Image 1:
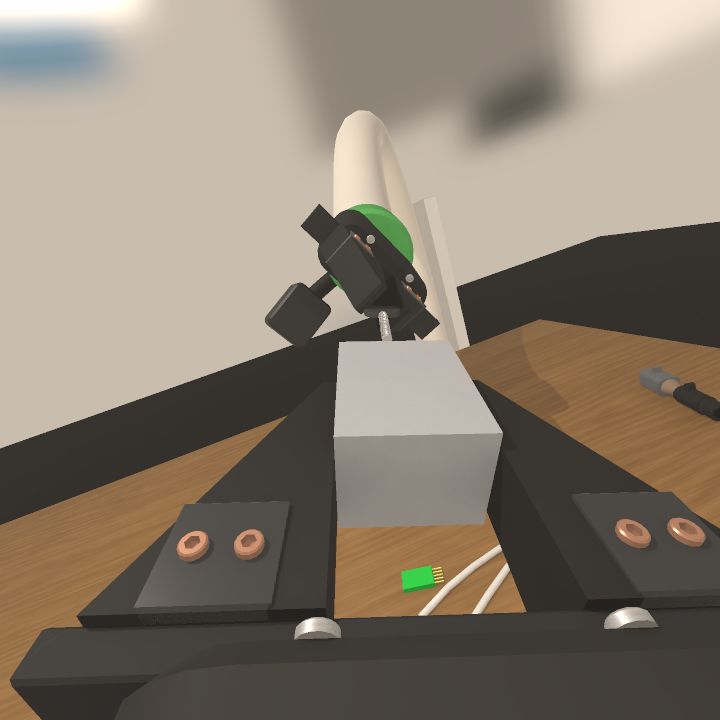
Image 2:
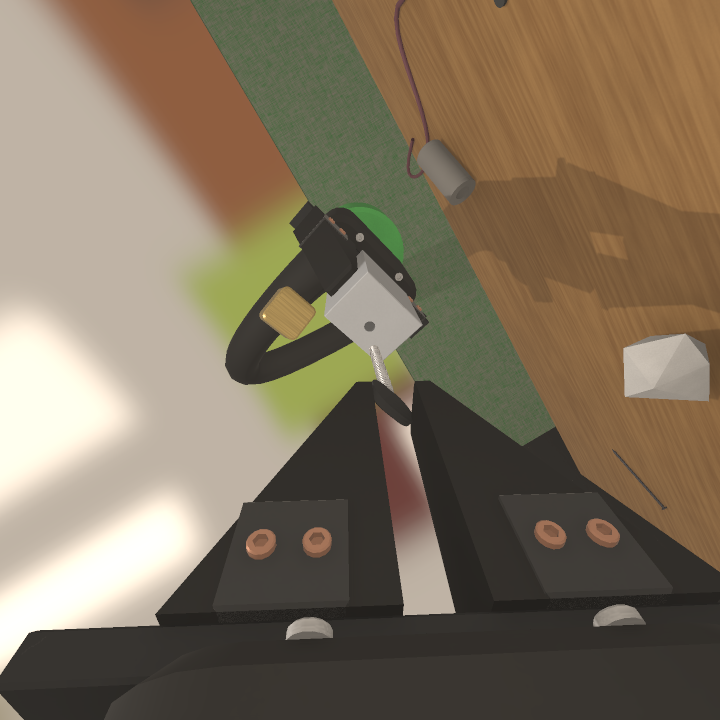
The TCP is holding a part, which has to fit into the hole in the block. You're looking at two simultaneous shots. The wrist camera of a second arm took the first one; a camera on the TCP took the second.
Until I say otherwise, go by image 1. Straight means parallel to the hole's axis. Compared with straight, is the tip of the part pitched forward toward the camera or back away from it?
The tip is pitched forward toward the camera.
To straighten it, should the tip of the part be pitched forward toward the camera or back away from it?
The tip should be pitched back away from the camera.
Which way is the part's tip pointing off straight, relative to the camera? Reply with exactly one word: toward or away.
toward
